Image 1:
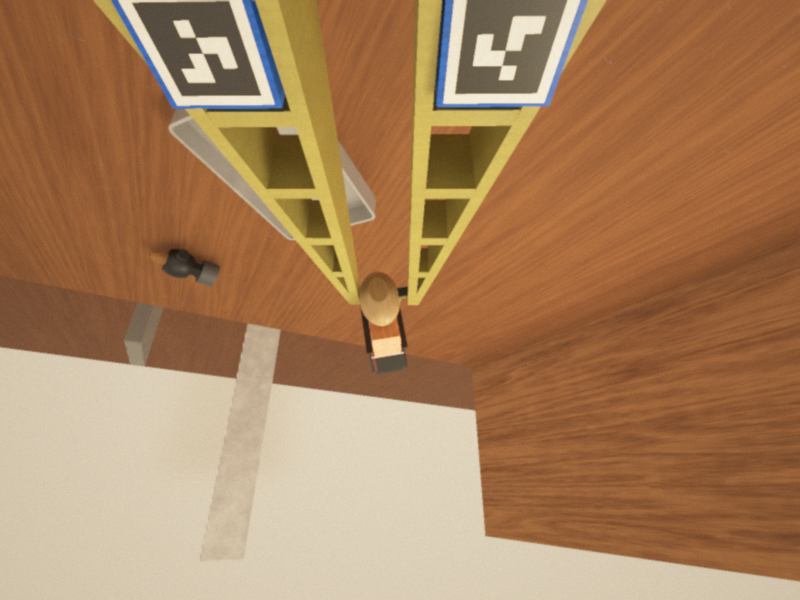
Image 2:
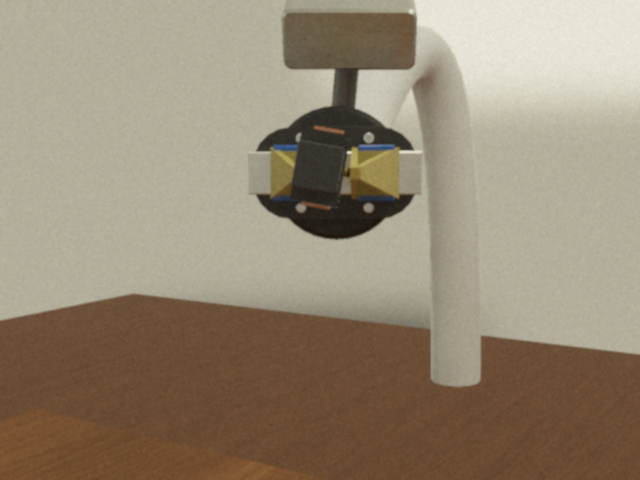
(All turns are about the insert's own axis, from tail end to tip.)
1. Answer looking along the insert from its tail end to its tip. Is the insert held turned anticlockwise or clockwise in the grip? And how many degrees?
Anticlockwise, 10 deg
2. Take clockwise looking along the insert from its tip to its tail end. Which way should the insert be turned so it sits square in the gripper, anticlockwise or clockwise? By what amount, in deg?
Anticlockwise, 10 deg
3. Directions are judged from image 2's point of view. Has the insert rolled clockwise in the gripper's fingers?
Yes
